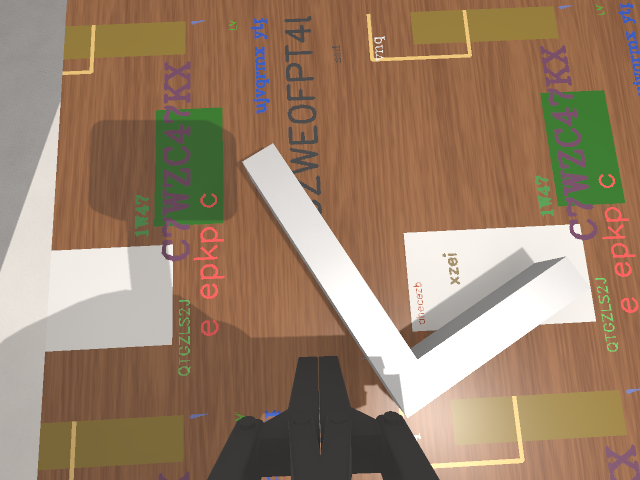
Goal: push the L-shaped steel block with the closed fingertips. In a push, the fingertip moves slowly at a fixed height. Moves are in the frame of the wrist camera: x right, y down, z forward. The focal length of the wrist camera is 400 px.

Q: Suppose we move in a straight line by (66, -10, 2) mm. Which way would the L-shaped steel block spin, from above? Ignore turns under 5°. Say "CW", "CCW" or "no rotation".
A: CCW
